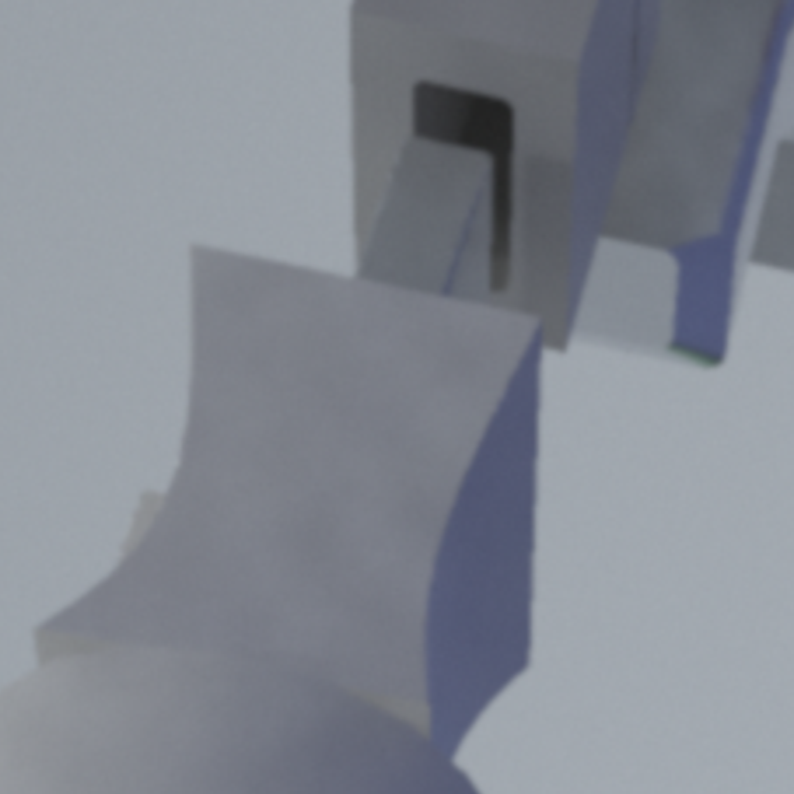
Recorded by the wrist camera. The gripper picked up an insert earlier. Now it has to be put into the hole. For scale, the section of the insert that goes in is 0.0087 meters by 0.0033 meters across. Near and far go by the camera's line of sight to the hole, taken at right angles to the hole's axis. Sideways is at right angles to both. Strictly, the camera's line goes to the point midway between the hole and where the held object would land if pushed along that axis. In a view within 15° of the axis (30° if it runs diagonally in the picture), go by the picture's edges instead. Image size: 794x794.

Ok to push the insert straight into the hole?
Yes. It's lined up and straight, so guide it straight in.
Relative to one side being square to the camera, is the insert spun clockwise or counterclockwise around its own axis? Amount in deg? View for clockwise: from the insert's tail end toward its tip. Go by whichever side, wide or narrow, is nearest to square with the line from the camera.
counterclockwise, 14 deg
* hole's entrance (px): x=462, y=190
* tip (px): x=448, y=235
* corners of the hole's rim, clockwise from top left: x=412, y=77, x=514, y=100, x=509, y=295, x=413, y=274
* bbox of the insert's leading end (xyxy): [405, 134, 492, 329]
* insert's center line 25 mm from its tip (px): x=296, y=695
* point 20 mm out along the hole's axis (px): x=345, y=538
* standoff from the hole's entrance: 3 mm
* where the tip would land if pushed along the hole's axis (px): x=463, y=190
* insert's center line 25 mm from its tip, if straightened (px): x=293, y=694
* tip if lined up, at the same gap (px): x=448, y=234
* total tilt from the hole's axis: 0 deg
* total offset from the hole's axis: 0 mm
